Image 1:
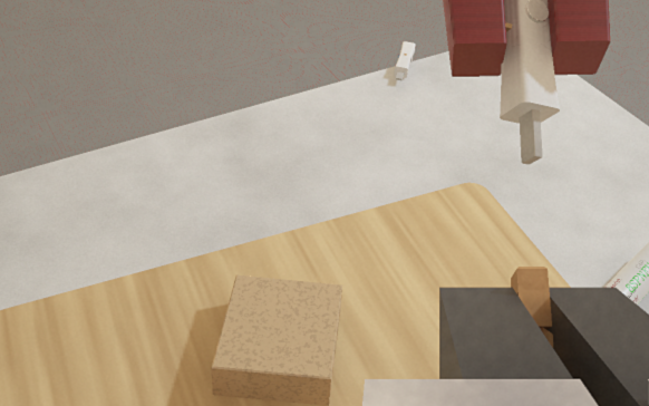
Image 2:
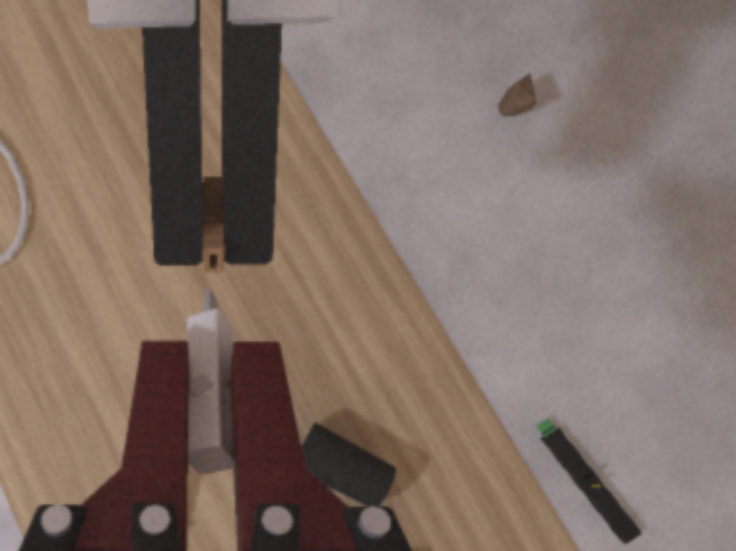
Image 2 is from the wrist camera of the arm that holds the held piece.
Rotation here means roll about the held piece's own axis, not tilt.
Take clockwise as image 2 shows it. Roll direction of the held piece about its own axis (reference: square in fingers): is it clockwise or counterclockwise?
counterclockwise
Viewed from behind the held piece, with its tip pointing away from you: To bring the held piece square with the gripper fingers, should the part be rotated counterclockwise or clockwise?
clockwise
